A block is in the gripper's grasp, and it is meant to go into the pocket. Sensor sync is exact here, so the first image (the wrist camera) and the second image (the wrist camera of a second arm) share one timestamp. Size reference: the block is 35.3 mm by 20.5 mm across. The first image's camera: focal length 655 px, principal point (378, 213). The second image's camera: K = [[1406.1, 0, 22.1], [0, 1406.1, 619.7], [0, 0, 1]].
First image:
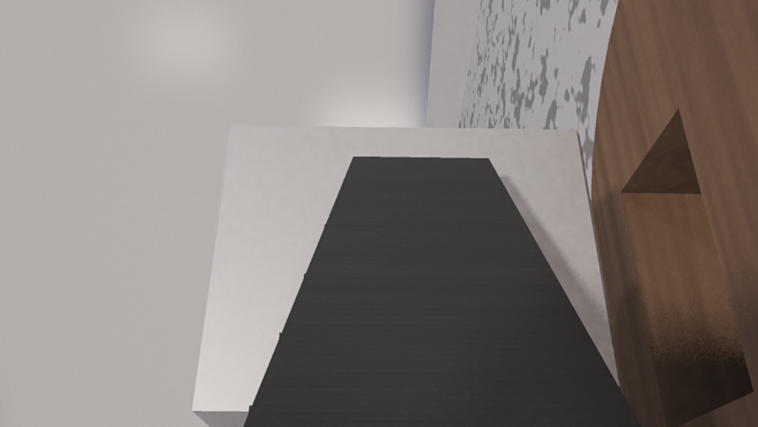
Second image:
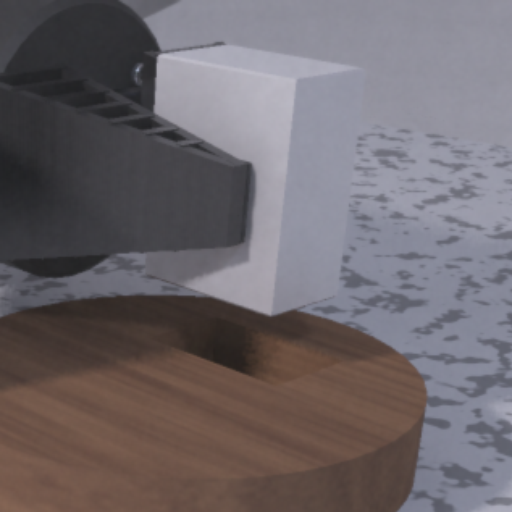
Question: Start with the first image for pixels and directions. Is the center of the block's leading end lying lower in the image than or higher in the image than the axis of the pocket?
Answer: Lower
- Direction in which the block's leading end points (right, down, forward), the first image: [1.00, 0.01, 0.01]
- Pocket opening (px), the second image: (244, 349)
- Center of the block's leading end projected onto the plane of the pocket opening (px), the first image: (677, 291)
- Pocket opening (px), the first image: (672, 271)
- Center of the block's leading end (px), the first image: (576, 290)
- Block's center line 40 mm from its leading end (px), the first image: (263, 286)
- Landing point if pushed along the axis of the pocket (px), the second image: (234, 345)
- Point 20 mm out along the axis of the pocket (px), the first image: (519, 268)
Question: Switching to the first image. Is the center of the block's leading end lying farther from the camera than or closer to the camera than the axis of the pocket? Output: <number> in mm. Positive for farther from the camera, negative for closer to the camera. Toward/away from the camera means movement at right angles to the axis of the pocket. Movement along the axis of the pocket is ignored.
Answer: -1.1
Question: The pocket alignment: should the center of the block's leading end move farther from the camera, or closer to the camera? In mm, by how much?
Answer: Farther, 1.1 mm
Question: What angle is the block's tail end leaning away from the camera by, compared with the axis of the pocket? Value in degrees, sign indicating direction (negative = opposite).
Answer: +1
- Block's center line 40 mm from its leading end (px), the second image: (257, 85)
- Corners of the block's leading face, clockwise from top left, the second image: (148, 276), (210, 259), (333, 297), (270, 316)
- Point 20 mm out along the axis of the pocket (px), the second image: (252, 256)
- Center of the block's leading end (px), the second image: (238, 286)
